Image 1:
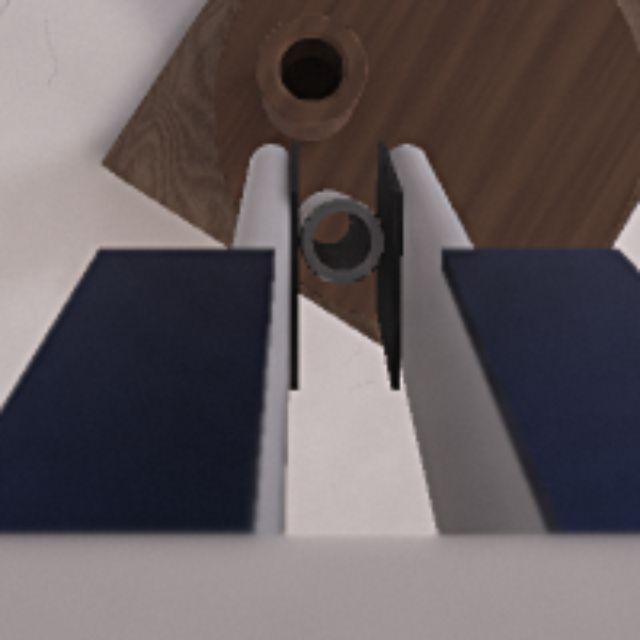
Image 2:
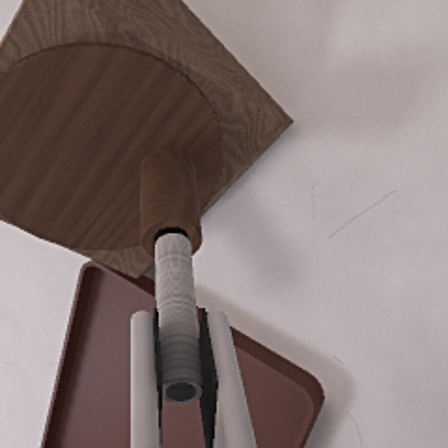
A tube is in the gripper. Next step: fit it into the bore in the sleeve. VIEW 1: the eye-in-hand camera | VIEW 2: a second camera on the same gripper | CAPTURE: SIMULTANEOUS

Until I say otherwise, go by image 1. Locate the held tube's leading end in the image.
[328, 221]
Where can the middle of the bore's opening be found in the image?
[311, 68]
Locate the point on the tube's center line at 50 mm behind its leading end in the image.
[341, 240]
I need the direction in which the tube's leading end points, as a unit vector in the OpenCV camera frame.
[-0.01, 0.07, 1.00]
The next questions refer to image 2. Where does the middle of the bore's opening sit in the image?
[171, 241]
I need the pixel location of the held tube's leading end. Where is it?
[172, 246]
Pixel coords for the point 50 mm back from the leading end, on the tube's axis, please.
[180, 387]
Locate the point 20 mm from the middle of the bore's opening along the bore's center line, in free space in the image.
[173, 281]
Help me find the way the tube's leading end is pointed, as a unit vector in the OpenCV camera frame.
[0.01, -0.63, 0.78]
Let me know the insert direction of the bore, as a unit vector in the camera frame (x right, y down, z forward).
[0.00, -0.67, 0.74]
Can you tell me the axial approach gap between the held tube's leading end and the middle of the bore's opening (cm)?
3.39 cm
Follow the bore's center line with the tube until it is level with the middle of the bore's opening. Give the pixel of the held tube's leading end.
[168, 175]
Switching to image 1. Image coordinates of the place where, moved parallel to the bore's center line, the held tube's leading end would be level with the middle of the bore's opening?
[323, 222]
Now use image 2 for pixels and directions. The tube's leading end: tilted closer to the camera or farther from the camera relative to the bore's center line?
Farther
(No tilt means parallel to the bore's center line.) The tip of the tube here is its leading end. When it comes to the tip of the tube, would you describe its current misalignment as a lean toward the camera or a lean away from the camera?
Away
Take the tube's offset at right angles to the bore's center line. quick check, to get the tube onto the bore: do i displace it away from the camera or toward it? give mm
away from the camera, 31.8 mm
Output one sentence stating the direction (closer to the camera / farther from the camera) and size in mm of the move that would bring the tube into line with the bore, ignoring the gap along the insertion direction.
Move it 31.8 mm farther from the camera.
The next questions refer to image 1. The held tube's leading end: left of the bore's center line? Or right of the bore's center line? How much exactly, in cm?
Right, 0.23 cm
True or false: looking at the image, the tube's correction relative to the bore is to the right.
False
